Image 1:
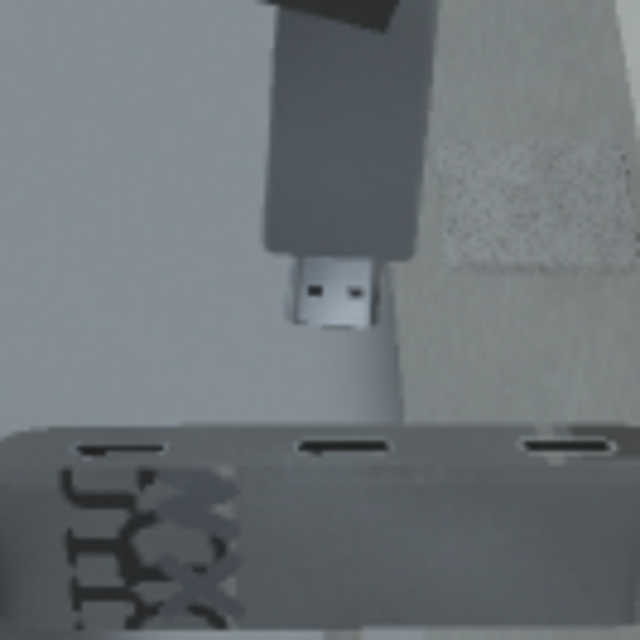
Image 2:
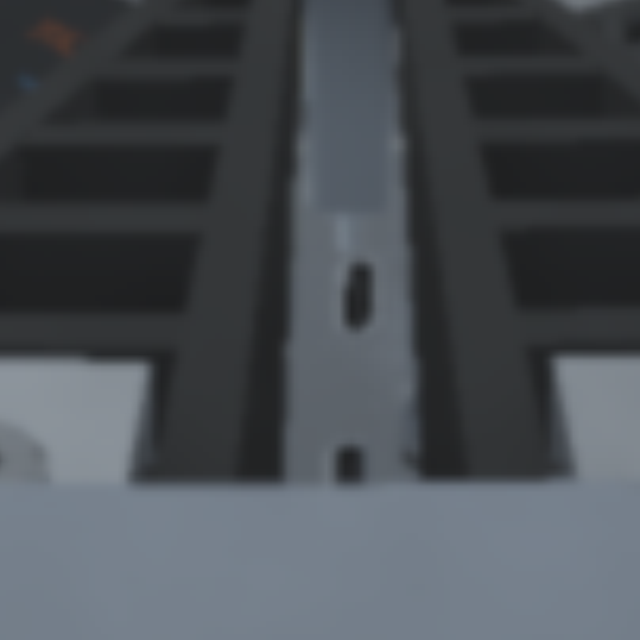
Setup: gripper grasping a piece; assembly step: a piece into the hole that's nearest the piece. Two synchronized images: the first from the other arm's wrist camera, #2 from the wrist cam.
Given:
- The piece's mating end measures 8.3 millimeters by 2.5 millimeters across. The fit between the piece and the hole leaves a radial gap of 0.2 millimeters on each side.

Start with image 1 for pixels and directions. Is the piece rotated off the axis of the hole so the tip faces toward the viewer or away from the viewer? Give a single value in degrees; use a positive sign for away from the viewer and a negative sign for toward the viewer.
+2
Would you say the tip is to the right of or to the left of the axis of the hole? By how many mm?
1.0 mm left
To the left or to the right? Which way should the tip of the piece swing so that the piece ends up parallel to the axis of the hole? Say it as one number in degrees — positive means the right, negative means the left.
+5
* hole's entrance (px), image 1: (343, 446)
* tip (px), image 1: (331, 322)
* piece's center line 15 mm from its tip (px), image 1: (344, 159)
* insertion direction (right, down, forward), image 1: [0.02, 0.89, 0.45]
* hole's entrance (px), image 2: (358, 295)
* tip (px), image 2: (350, 221)
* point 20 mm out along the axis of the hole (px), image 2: (347, 152)
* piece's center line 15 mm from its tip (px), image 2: (348, 94)
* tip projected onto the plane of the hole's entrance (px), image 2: (356, 303)
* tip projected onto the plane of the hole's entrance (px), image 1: (332, 446)
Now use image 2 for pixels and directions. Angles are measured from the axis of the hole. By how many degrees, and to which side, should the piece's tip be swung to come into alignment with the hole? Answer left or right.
3 degrees, right
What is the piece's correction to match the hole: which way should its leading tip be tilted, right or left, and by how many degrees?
Right, 3 degrees
